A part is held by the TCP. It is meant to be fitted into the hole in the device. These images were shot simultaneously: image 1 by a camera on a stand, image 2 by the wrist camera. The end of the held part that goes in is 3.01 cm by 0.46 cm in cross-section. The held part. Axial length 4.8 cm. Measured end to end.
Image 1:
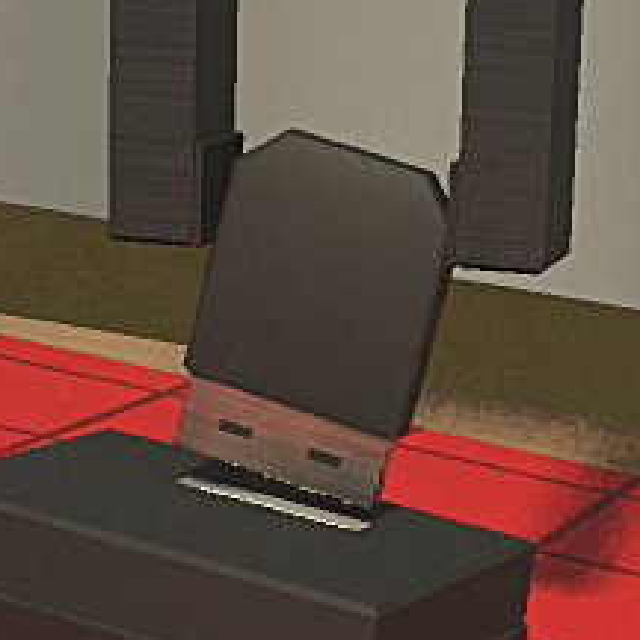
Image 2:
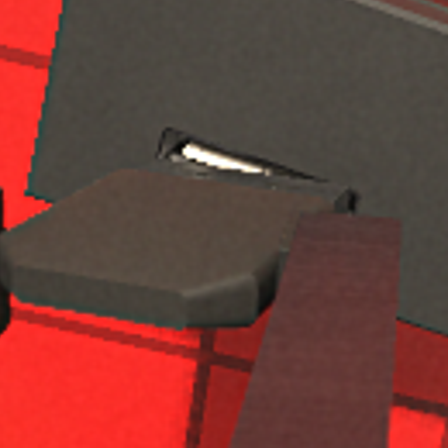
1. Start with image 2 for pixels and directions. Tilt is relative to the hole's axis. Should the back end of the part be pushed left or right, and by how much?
Right, 8°
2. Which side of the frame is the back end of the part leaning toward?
Left
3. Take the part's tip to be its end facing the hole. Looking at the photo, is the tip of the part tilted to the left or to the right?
To the right.
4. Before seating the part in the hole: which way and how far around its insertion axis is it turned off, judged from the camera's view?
counterclockwise 14°
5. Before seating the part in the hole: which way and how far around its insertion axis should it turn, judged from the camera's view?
clockwise 14°
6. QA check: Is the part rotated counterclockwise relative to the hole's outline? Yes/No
Yes
